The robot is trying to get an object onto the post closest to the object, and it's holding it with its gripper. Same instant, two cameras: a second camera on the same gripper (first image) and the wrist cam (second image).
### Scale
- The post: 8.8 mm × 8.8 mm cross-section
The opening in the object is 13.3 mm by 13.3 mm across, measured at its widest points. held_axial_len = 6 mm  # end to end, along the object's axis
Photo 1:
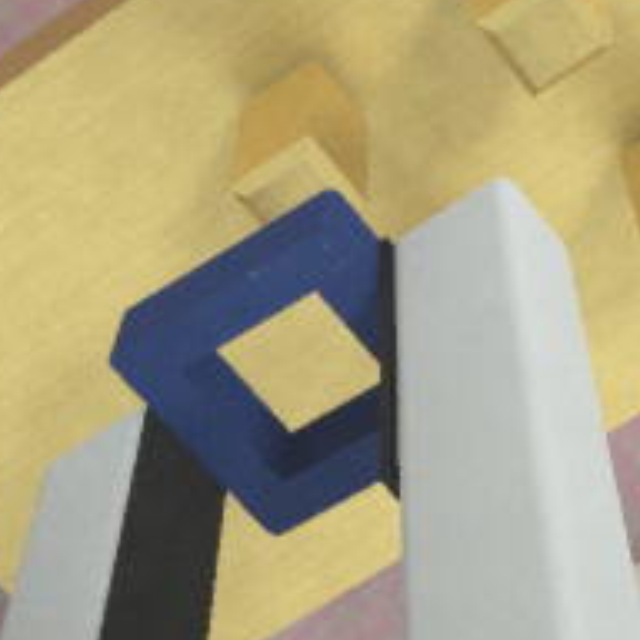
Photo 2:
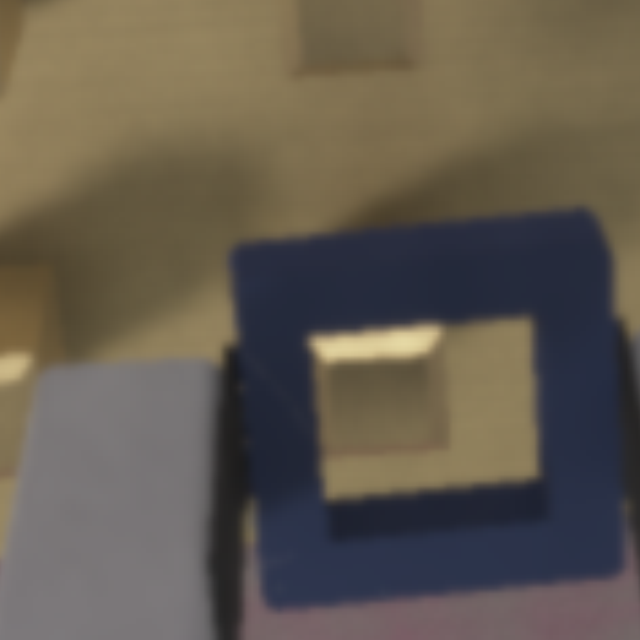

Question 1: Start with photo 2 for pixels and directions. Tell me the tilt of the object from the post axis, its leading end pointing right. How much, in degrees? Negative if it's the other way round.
-5
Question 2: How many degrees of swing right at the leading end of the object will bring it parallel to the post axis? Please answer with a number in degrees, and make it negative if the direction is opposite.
5
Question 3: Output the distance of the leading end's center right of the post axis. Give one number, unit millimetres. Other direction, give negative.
2.7
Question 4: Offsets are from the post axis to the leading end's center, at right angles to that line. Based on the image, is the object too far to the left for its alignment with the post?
No
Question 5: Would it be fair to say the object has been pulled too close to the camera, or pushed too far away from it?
pulled
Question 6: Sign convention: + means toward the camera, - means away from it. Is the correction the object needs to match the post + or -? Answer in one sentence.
The correction is -.
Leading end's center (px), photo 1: x=306, y=342
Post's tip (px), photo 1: x=298, y=204
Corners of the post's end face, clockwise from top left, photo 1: x=246, y=197, x=305, y=158, x=349, y=210, x=290, y=248
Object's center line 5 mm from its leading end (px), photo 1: x=299, y=383
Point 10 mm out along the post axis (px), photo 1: x=292, y=269
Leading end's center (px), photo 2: x=423, y=390
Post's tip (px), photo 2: x=379, y=401
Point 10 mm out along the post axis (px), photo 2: x=382, y=471
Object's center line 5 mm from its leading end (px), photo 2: x=432, y=426
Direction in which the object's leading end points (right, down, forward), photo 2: [-0.02, -0.40, 0.92]
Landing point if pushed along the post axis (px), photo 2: x=418, y=317
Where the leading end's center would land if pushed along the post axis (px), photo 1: x=311, y=266
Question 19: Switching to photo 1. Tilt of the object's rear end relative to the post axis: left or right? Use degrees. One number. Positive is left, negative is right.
4
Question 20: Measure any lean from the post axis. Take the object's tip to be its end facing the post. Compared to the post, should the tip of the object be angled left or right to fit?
Left.
